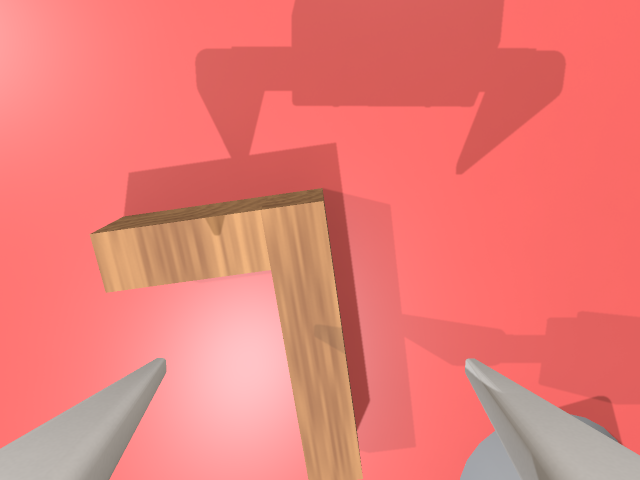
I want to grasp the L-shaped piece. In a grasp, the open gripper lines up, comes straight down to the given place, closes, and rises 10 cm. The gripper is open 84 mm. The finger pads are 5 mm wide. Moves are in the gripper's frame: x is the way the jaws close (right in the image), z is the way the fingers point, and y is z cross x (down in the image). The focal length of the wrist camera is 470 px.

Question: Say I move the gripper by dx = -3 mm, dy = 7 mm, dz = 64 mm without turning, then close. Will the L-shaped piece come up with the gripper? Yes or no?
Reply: Yes

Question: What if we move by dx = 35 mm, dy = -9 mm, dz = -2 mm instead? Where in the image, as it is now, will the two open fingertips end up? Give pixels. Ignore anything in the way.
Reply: [291, 336] and [598, 337]

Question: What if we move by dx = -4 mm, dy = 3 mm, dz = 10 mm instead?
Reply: [163, 356] and [440, 356]

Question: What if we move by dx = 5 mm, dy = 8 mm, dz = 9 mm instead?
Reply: [194, 373] and [470, 373]

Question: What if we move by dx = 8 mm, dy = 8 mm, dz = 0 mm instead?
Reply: [195, 389] and [489, 389]

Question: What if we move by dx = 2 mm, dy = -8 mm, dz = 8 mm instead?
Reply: [179, 326] and [466, 326]

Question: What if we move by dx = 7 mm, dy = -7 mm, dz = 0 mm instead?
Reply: [189, 340] and [492, 341]
